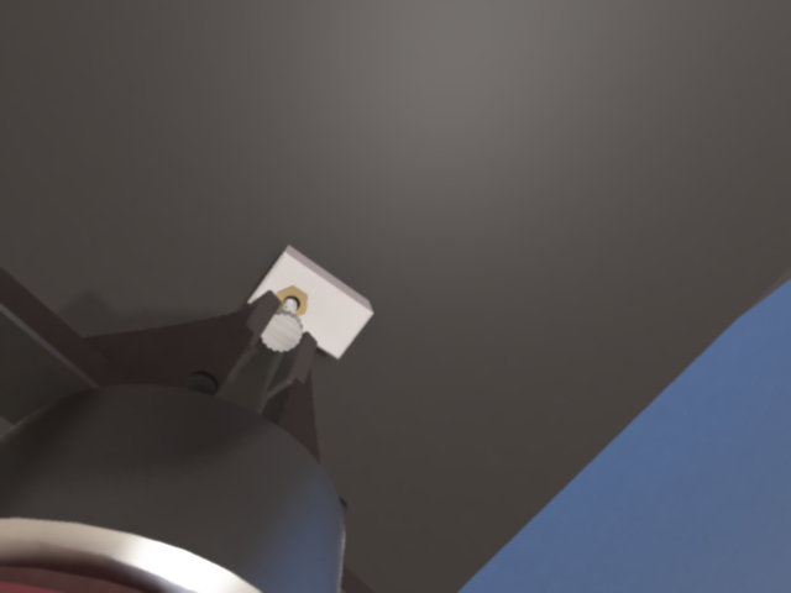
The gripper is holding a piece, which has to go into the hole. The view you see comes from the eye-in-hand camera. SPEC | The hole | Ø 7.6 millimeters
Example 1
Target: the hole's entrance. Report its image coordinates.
(291, 303)
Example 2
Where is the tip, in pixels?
(290, 304)
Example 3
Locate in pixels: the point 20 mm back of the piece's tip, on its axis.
(285, 318)
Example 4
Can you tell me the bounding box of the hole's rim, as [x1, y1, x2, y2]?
[282, 295, 300, 311]
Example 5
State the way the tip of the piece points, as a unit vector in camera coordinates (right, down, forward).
[-0.17, -0.26, 0.95]
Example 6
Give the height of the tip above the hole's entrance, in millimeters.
0
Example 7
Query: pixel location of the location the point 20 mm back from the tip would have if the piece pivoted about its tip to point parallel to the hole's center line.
(285, 318)
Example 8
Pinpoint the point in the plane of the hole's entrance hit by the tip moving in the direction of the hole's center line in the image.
(290, 304)
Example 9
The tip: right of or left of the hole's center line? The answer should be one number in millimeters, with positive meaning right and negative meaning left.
0
